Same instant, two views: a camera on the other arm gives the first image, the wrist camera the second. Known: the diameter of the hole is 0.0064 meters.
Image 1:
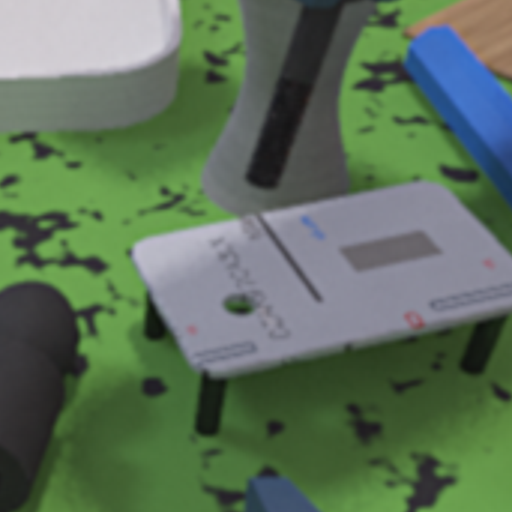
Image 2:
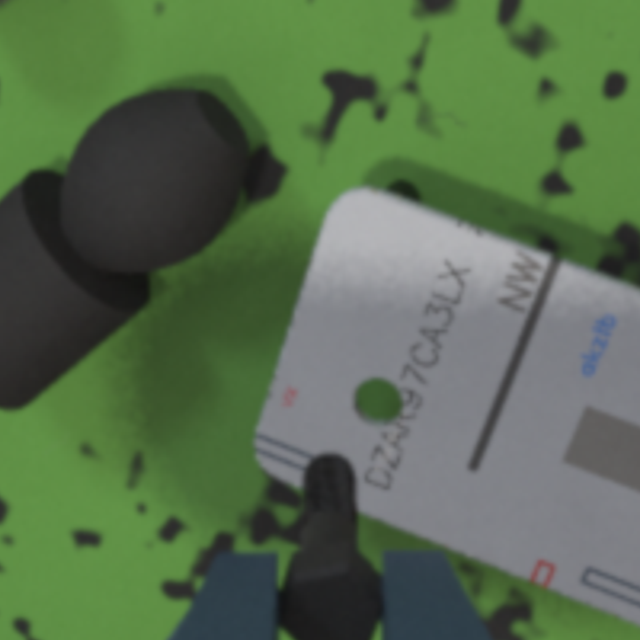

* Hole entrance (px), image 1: (240, 304)
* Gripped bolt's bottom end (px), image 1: (261, 182)
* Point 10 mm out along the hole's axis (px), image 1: (247, 259)
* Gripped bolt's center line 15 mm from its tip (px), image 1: (293, 90)
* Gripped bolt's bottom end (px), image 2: (329, 475)
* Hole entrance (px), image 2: (377, 402)
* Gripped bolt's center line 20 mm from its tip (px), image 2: (330, 548)
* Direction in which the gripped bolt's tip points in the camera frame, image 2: [0.04, -0.44, 0.90]
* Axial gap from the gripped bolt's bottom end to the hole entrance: 25.4 mm
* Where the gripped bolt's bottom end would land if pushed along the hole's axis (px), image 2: (378, 402)
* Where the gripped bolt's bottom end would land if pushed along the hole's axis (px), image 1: (240, 304)

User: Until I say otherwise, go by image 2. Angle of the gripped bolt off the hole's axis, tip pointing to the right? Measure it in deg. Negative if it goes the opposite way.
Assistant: -14

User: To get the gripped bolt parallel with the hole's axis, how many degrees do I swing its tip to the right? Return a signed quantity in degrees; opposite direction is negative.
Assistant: 14

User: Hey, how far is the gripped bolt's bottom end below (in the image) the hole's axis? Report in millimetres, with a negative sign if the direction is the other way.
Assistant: 0.0
